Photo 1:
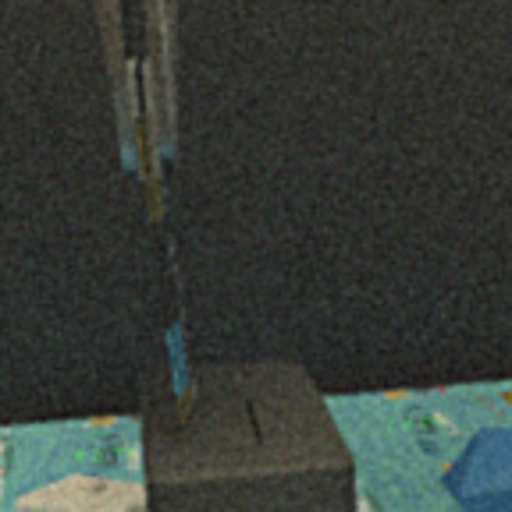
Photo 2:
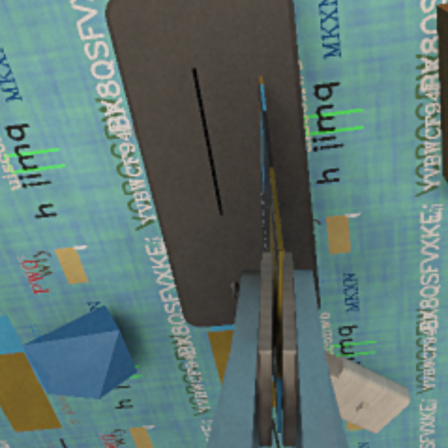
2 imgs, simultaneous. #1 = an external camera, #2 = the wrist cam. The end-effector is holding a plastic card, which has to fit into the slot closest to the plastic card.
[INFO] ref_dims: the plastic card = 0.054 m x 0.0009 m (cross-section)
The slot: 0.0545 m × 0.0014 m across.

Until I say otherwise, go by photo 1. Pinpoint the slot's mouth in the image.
[253, 421]
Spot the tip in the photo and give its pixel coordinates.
[190, 406]
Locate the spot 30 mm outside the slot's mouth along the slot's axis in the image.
[245, 324]
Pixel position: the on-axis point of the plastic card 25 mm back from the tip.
[177, 324]
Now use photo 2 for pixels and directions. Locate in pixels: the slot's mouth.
[208, 147]
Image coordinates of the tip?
[261, 154]
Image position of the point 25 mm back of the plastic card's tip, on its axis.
[265, 194]
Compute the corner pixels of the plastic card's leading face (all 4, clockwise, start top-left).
[259, 80], [262, 80], [264, 217], [261, 217]
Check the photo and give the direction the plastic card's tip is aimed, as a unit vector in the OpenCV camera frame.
[-0.07, -0.57, 0.82]
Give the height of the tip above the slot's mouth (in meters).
0.006
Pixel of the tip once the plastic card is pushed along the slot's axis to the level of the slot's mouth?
[262, 147]
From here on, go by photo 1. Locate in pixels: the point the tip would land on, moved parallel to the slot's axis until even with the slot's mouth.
[191, 424]
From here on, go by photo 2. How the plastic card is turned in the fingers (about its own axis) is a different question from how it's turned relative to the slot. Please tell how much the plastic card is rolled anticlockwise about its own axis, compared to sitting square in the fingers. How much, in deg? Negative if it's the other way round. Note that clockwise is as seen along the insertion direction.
0
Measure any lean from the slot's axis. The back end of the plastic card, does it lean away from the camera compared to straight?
Yes
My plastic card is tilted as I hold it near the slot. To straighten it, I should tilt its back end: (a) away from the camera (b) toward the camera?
b
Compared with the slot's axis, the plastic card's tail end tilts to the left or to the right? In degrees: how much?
4 deg right
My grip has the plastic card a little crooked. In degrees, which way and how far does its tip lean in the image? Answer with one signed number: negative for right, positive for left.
4°
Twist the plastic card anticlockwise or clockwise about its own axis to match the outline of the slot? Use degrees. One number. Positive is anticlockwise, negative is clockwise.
6
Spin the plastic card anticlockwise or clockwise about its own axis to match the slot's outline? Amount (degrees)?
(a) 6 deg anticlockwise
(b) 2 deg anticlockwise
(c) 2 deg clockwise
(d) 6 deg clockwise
a
